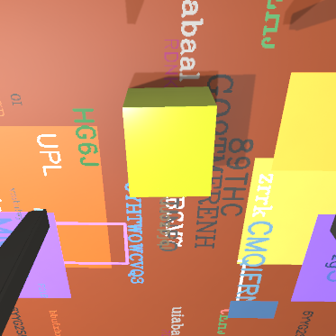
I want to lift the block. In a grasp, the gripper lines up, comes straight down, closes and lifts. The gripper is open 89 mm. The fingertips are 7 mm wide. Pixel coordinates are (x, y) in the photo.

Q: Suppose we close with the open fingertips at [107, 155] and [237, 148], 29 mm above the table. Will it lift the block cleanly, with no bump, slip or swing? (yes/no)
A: yes
